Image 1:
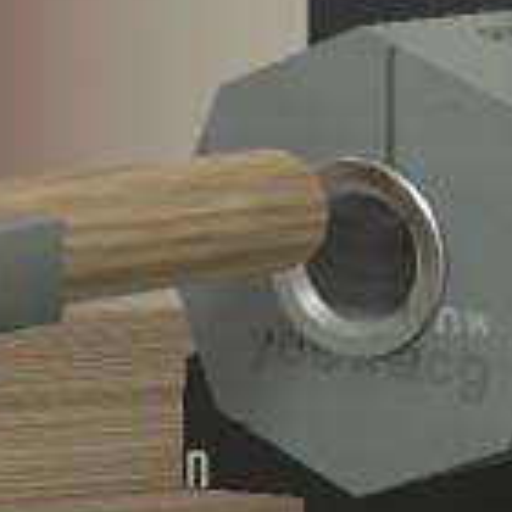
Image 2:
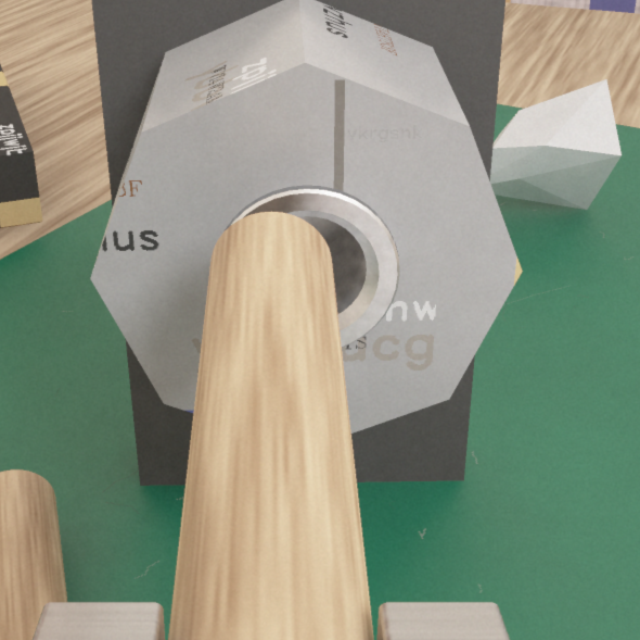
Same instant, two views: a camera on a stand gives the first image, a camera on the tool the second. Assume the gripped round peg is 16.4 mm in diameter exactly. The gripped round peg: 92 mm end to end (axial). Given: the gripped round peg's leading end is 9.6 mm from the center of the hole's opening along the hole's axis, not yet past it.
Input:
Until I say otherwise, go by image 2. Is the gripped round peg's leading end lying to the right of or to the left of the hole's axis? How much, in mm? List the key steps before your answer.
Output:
Leading end at (271,263), hole at (306,276)
Gap along the axis ≈ 9.6 mm
Pushed straight in, it lands at (271,232)
Its miss has a component of 34.0 px to the left
Scale that way ≈ 6.9 px/mm
Offset = 34.0 / 6.9 = 4.9 mm
Answer: Left, 4.9 mm
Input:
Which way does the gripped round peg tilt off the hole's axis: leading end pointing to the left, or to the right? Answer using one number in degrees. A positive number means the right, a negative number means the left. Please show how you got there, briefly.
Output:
Leading end at (271,263)
50 mm back along its center line: (271,500)
If it were straight, that would be at (271,504)
The difference has a component of 0.0 px to the right
At about 10.57 px/mm, that's 0.0 / 10.57 = 0.0 mm
Its tail end leans asin(0.0 / 50) = 0° that way
Answer: 0
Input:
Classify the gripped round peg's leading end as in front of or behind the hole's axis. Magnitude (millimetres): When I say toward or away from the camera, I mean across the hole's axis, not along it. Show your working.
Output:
Image 2: leading end at (271,263), hole at (306,276)
Image 1: leading end at (279,209), hole at (352,259)
Let g be the gap along the axis, d the offset away from image 2's camera, and s the offset to the right in image 2
s ≈ -4.9 mm
In image 2 it looks -2.1 mm out along the axis: 0.47 g + 0.88 d + 0.03 s = -2.1
In image 1 it looks -8.2 mm across the axis (down is positive): 0.98 d + 0.22 s = -8.2
Solving: g = 9.5 mm, d = -7.3 mm
Answer: In front, 7.3 mm
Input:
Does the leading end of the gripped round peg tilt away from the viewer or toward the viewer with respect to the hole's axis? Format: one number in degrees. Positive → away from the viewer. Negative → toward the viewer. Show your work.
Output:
Leading end at (271,263)
50 mm back along its center line: (271,500)
If it were straight, that would be at (271,504)
The difference has a component of 4.3 px toward the viewer
At about 8.28 px/mm, that's 4.3 / 8.28 = 0.5 mm
Its tail end leans asin(0.5 / 50) = 1° that way, so its leading end points away from the viewer
Answer: 1
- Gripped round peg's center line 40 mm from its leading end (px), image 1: (98,234)
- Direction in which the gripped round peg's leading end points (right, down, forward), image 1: [0.74, -0.05, 0.67]
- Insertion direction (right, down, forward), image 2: [0.00, -0.49, 0.87]
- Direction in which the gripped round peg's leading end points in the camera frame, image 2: [0.00, -0.48, 0.88]
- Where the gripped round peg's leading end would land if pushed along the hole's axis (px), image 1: (320,203)
